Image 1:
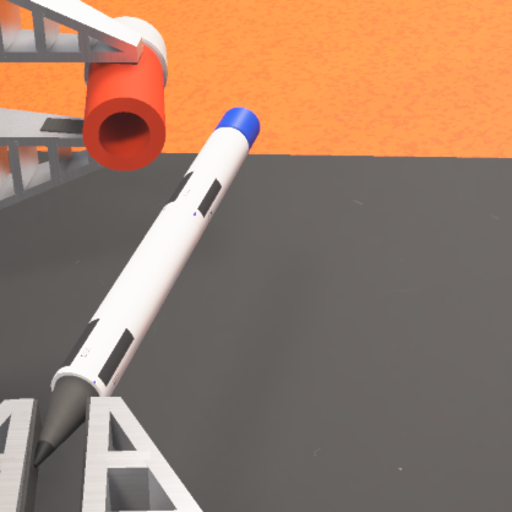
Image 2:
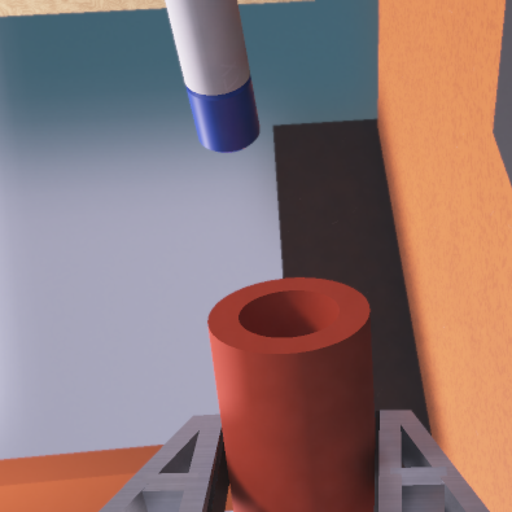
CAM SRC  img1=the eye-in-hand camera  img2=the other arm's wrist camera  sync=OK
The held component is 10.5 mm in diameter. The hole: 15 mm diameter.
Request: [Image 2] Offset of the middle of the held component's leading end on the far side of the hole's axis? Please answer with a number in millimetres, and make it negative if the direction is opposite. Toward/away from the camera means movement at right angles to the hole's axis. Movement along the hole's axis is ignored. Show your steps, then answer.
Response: Image 2: leading end at (230, 136), hole at (289, 313)
Image 1: leading end at (242, 123), hole at (124, 135)
Let g be the gap along the axis, d the offset away from image 2's camera, and s the offset to the right in image 2
s ≈ -6.4 mm
In image 2 it looks 30.7 mm out along the axis: 0.89 g + 0.46 d + 0.01 s = 30.7
In image 1 it looks 31.0 mm across the axis (right is positive): 0.97 d + 0.23 s = 31.0
Solving: g = 17.3 mm, d = 33.5 mm
Answer: 33.5

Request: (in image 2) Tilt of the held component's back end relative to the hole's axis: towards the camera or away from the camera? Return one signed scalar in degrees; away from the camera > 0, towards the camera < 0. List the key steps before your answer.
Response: If it were straight, the held component would be seen about 73° from end-on
It's seen about 52° from end-on
Its back end leans 73 - 52 = 21° towards the camera, so its leading end points away from the camera
Answer: -21

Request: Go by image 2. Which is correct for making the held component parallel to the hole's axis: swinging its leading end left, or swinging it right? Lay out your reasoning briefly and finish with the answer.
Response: Leading end at (230, 136)
20 mm back along its center line: (208, 33)
If it were straight, that would be at (216, 15)
The difference has a component of 8.9 px left
At about 6.45 px/mm, that's 8.9 / 6.45 = 1.4 mm
Its back end leans asin(1.4 / 20) = 4° that way, so its leading end points right
Answer: left
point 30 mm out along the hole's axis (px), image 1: (122, 191)
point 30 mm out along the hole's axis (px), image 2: (271, 115)
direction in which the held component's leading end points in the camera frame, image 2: [0.04, 0.66, 0.75]
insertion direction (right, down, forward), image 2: [0.03, 0.88, 0.47]
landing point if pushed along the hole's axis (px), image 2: (240, 230)
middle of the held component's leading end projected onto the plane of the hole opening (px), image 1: (236, 93)

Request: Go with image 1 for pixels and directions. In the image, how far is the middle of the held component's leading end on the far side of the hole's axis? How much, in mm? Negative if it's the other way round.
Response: -9.8

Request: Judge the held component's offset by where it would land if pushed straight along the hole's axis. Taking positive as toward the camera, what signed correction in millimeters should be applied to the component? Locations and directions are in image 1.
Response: -9.8 mm

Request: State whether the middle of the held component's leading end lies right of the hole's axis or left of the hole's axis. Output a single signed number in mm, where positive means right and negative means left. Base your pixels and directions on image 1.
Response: 32.5

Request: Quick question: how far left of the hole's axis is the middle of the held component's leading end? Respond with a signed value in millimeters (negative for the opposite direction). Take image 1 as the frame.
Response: -32.5
